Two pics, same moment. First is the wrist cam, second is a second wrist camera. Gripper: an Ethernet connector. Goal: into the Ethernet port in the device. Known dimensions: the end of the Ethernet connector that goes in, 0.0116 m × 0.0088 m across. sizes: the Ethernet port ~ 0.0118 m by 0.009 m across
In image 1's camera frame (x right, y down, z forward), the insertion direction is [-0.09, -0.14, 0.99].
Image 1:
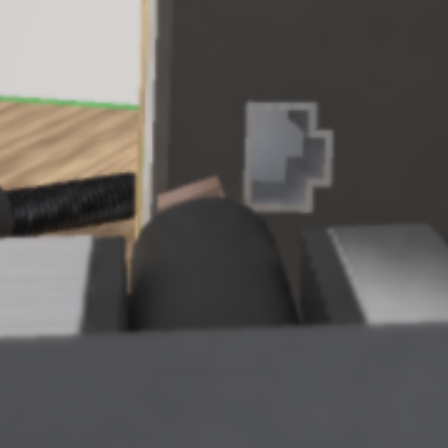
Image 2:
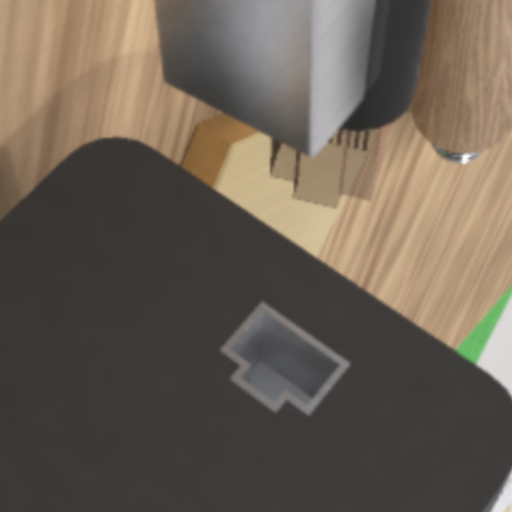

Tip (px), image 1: (205, 235)
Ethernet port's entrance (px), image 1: (279, 157)
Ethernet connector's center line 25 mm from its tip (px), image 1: (214, 313)
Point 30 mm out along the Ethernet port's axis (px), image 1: (326, 209)
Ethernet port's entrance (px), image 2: (284, 357)
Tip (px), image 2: (327, 168)
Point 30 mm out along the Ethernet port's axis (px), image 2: (295, 234)
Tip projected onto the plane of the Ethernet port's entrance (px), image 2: (314, 272)
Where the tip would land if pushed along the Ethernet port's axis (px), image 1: (182, 188)

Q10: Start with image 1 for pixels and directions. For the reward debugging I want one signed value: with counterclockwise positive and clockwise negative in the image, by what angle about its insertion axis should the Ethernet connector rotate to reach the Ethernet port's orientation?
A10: -21°

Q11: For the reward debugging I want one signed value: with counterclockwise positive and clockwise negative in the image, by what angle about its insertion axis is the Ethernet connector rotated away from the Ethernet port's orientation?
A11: 21°

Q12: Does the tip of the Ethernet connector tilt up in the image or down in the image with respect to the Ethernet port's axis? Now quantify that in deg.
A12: Up, 3°

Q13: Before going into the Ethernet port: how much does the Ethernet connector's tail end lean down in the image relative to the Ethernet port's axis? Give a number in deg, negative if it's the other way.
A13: +3

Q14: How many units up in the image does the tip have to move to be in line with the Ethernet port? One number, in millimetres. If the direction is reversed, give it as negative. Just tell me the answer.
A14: +3.7

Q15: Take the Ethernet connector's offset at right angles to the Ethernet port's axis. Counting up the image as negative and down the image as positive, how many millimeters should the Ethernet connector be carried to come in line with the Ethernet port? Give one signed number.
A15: -3.7 mm

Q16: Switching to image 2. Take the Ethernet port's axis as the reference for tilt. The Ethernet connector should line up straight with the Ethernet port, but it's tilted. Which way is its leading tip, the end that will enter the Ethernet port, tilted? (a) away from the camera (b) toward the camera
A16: b

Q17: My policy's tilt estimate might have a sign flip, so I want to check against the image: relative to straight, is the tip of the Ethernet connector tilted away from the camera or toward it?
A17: The tip is tilted toward the camera.
